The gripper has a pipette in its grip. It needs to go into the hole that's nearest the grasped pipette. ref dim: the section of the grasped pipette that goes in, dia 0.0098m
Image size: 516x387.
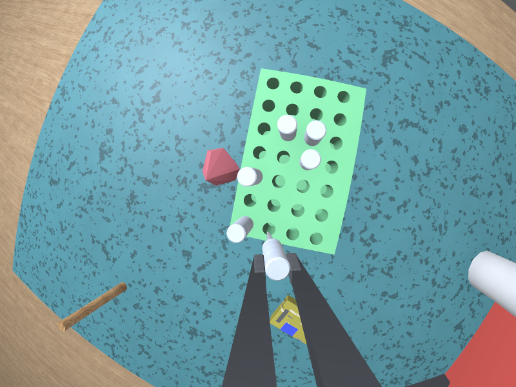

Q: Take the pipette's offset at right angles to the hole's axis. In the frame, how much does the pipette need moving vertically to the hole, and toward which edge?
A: 3.0 mm, toward the top edge

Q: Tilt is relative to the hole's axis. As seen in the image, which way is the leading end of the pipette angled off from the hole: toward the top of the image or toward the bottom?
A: top

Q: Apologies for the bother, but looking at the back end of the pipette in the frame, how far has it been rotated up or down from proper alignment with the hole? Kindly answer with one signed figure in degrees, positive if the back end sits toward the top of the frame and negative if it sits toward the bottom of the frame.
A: -2°

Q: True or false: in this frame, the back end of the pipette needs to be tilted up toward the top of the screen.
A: True

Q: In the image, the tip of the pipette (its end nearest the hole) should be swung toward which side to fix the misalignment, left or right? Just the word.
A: right

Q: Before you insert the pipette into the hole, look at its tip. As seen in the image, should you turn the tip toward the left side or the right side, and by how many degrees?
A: The right side, 9 degrees

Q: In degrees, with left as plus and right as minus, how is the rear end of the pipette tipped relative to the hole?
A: -9°
